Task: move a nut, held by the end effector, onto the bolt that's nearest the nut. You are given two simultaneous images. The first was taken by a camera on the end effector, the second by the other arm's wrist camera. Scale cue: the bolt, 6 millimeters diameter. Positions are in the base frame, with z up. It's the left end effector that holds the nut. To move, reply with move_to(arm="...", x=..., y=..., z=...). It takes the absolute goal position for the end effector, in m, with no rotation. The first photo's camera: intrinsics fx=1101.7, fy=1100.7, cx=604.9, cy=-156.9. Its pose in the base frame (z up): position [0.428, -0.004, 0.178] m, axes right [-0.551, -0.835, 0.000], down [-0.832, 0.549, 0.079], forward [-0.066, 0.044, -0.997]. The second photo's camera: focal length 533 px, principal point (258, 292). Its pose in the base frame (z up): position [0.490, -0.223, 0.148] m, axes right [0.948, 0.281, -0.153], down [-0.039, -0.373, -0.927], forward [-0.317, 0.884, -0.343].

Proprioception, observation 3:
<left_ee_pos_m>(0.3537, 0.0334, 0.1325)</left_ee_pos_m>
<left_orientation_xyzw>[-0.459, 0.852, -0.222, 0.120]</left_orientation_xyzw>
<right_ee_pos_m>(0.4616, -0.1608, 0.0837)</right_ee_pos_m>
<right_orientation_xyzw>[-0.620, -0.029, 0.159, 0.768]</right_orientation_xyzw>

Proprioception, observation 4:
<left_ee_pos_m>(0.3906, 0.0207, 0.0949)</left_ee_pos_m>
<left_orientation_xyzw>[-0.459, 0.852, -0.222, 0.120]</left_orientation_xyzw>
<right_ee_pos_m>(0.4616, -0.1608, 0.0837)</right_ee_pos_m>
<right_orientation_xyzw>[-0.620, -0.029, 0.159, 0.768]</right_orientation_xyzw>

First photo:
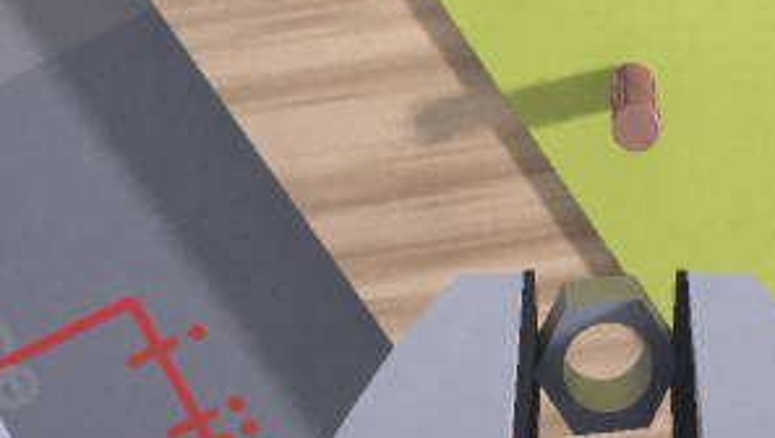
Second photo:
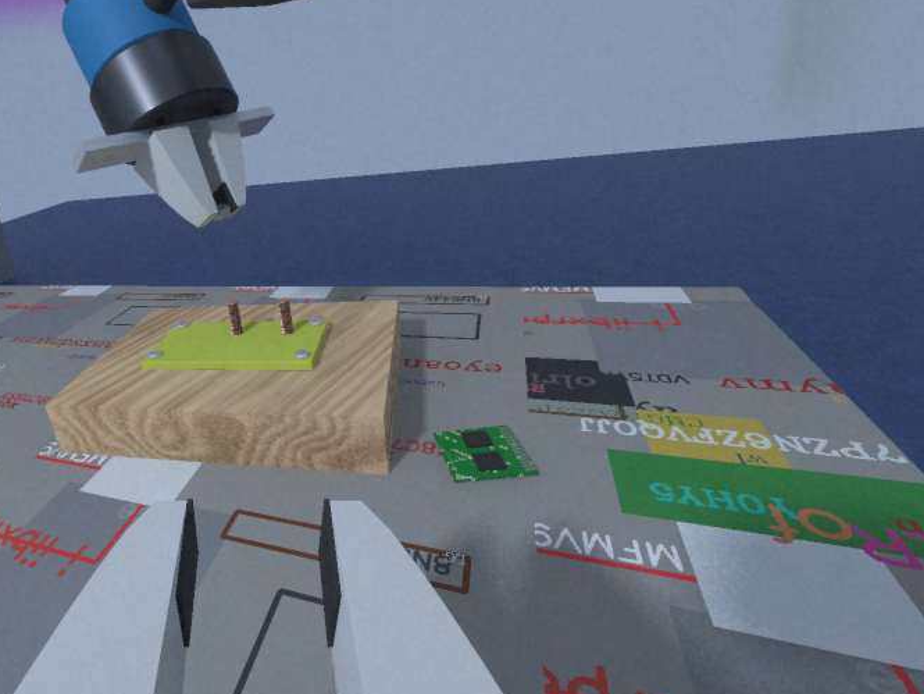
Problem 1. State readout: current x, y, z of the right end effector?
(0.4616, -0.1608, 0.0837)
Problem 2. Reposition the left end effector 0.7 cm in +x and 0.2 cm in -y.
move_to(arm="left", x=0.3976, y=0.0187, z=0.0949)
